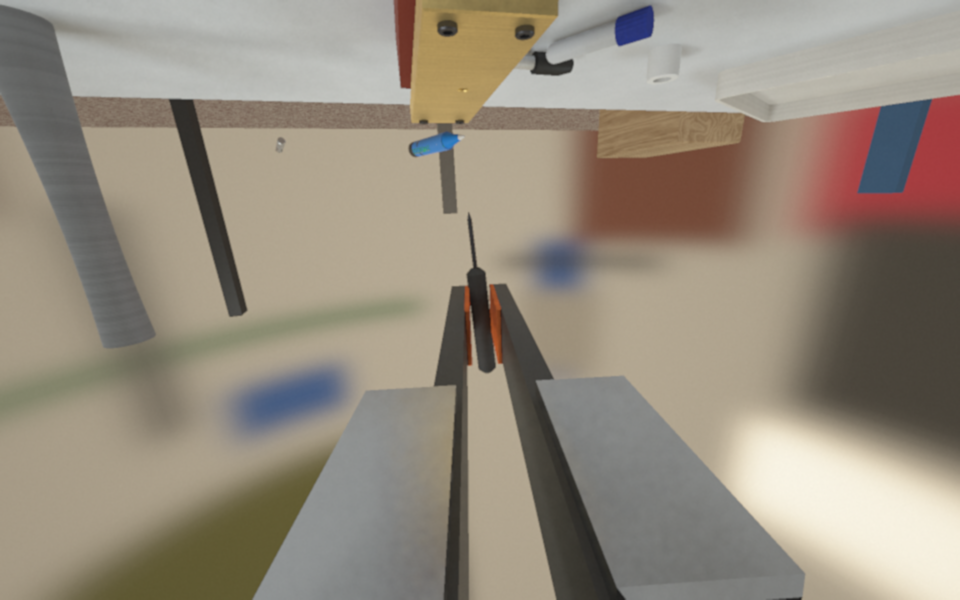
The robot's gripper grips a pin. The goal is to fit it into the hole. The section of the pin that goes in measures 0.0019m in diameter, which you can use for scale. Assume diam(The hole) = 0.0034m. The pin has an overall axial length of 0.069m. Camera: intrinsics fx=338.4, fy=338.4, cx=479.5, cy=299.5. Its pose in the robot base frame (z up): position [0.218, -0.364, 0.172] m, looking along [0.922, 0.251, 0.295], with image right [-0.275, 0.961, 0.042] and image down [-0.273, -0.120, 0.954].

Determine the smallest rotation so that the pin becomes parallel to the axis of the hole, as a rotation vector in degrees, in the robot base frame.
[4, 1, 0]
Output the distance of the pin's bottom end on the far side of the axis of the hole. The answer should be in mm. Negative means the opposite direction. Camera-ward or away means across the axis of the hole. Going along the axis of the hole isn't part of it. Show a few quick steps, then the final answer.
Tip at (468, 212), hole at (463, 90)
Gap along the axis ≈ 40.8 mm
Pushed straight in, it lands at (462, 92)
Its miss has a component of 1.8 px away from the camera
Scale that way ≈ 0.85 px/mm
Offset = 1.8 / 0.85 = 2.1 mm
So: 2.1
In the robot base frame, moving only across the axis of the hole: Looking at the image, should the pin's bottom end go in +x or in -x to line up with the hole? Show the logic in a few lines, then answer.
Move right ≈ 0.2 mm, along [-0.24, 0.97, 0.00]
Move away from the camera ≈ -2.1 mm, along [0.97, 0.24, 0.00]
x: 0.2 × -0.24 + -2.1 × 0.97 = -2.1 mm
So: -x
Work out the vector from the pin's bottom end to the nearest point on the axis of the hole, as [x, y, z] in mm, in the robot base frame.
[-2.1, -0.3, 0.0]
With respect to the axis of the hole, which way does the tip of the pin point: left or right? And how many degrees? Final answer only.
Left, 4 degrees
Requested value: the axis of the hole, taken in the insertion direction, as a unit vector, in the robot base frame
[0.00, 0.00, -1.00]
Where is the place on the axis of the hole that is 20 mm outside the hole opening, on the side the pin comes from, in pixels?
(466, 153)
